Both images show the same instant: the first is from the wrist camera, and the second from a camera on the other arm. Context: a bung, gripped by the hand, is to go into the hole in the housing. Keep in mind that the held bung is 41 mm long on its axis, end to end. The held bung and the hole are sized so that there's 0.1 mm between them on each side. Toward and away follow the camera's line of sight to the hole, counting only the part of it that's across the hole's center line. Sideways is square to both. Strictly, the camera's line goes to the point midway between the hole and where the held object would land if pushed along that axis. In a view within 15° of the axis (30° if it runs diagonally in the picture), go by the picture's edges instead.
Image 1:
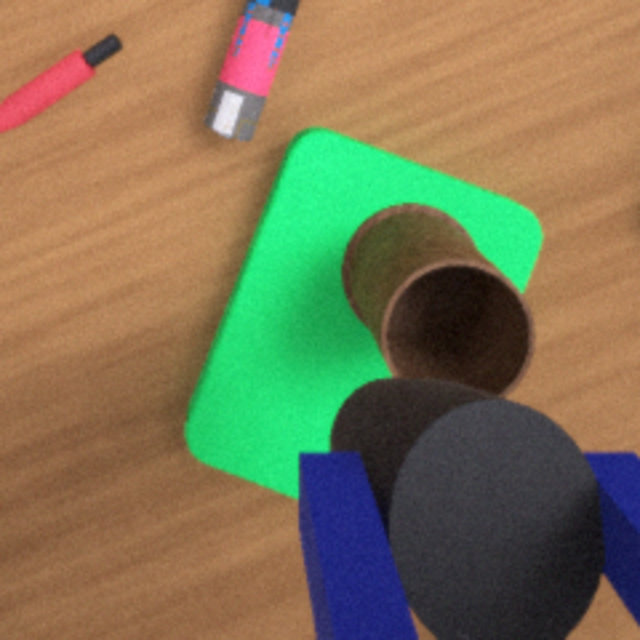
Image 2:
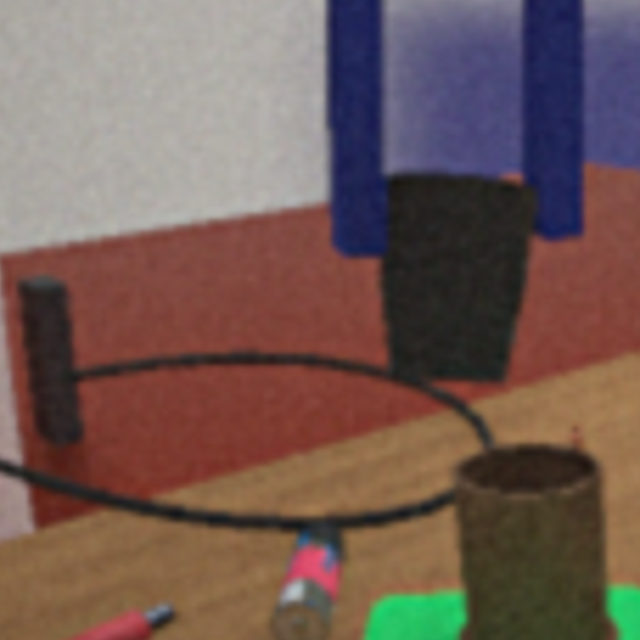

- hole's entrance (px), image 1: (458, 336)
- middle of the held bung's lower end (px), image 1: (390, 447)
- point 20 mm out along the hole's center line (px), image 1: (488, 377)
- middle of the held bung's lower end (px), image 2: (447, 380)
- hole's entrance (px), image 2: (527, 467)
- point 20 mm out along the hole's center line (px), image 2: (523, 382)
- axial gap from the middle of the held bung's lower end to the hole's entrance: 26 mm
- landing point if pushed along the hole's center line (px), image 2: (455, 498)
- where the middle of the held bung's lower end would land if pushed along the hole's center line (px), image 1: (365, 384)

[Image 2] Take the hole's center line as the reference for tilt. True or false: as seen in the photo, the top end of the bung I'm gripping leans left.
False

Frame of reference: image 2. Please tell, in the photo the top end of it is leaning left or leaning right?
right

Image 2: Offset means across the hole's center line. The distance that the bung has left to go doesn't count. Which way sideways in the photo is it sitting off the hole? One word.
left

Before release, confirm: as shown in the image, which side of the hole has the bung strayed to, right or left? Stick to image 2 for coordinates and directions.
Left

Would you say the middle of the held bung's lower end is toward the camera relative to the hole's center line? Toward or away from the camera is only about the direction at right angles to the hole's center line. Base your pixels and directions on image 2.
yes

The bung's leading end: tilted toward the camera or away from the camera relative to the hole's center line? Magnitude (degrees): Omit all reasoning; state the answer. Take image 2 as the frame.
16.2° toward
